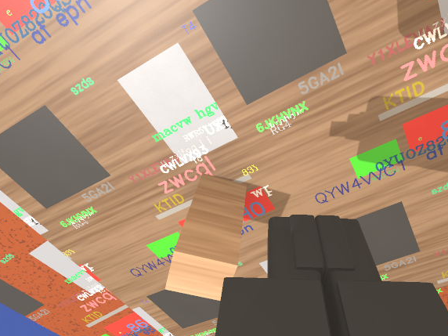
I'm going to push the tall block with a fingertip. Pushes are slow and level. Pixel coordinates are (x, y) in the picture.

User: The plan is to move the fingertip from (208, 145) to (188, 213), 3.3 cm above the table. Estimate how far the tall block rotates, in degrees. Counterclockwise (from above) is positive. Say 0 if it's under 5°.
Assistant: 17
